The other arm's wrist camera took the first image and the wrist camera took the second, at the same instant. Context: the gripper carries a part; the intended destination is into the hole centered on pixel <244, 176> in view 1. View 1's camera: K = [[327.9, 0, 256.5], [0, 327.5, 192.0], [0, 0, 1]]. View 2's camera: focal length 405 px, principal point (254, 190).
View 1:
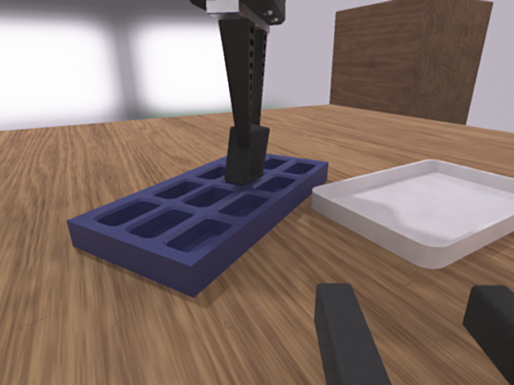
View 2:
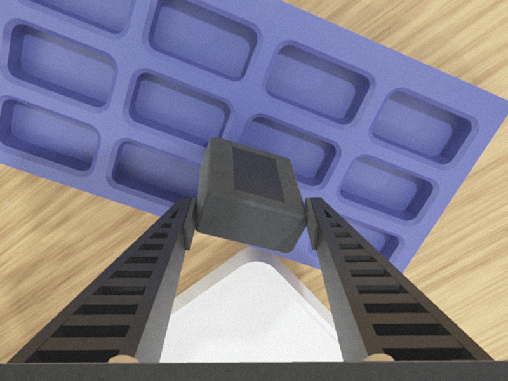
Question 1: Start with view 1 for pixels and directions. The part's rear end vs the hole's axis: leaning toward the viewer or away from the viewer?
Away
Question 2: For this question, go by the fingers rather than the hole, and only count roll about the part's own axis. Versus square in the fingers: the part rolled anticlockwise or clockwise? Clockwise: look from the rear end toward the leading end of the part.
Clockwise
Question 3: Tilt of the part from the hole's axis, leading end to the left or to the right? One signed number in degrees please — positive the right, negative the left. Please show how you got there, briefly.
Leading end at (244, 178)
30 mm back along its center line: (249, 138)
If it were straight, that would be at (242, 138)
The difference has a component of 6.5 px to the right
At about 1.41 px/mm, that's 6.5 / 1.41 = 4.6 mm
Its rear end leans asin(4.6 / 30) = 9° that way, so its leading end points to the left
Final answer: -9
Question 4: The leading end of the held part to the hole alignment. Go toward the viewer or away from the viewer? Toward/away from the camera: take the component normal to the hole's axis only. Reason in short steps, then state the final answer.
View 1: leading end at (244, 178), hole at (244, 176)
View 2: leading end at (246, 164), hole at (287, 154)
Let g be the gap along the axis, d the offset away from view 1's camera, and s the offset to the right in view 1
s ≈ -0.6 mm
In view 1 it looks -1.5 mm out along the axis: 0.95 g + 0.32 d = -1.5
In view 2 it looks -16.4 mm across the axis (right is positive): 1.0 d - 0.06 s = -16.4
Solving: g = 4.0 mm, d = -16.4 mm
Final answer: Away
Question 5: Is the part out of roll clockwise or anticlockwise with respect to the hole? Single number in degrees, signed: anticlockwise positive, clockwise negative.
2
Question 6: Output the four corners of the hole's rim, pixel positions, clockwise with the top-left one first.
(221, 181), (246, 168), (266, 172), (242, 185)
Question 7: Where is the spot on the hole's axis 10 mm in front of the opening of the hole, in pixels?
(244, 164)
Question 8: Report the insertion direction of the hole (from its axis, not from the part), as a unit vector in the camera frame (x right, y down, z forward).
[0.01, 0.93, 0.37]
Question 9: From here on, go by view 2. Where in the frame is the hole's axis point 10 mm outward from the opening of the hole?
(290, 163)
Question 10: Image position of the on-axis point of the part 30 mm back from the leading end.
(250, 210)
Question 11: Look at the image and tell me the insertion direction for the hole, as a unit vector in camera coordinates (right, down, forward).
[-0.01, -0.42, 0.91]
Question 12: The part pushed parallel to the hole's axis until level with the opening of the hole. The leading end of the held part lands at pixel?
(246, 160)
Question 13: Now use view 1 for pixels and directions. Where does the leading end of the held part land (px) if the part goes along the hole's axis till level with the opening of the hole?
(244, 183)
